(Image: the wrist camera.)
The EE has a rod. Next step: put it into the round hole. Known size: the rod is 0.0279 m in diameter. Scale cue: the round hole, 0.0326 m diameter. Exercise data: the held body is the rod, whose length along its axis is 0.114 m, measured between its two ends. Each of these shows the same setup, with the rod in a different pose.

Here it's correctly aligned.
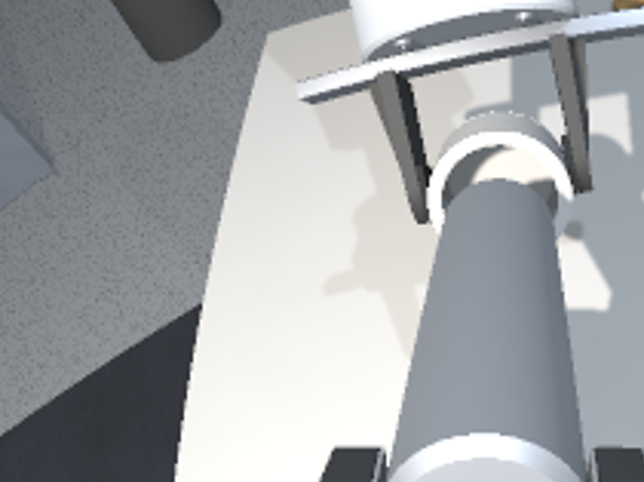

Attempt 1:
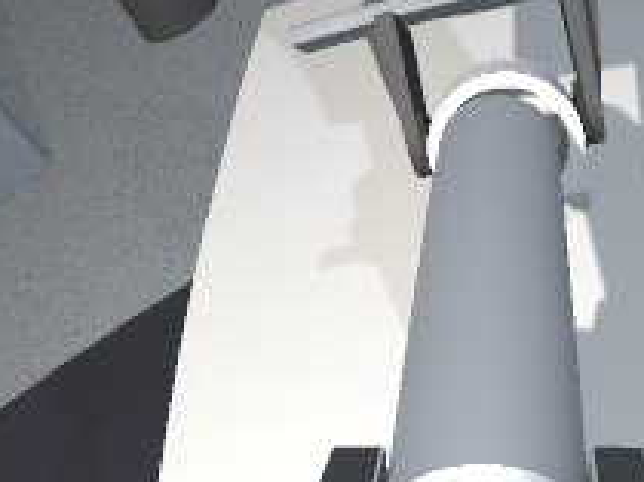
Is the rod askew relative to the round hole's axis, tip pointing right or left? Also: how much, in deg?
0°
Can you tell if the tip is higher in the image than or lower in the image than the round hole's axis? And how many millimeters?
higher, 4.6 mm
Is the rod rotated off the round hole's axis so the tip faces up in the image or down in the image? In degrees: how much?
up, 13°
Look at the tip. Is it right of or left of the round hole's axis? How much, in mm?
left, 1.7 mm
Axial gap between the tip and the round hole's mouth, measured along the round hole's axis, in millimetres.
Can't tell exactly when looking along the axis: about 11 to 33 mm. A side view would help.

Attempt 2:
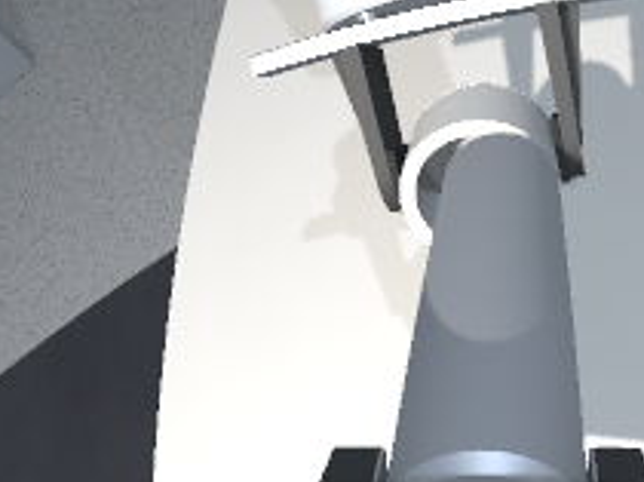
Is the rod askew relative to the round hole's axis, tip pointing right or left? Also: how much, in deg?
right, 1°
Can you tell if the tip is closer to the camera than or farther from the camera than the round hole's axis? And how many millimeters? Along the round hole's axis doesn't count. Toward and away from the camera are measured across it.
closer, 4.4 mm
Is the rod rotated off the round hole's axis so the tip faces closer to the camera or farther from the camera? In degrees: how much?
farther, 2°
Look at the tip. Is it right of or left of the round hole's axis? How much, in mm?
right, 5.1 mm
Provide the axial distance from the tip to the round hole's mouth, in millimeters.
1.7 mm
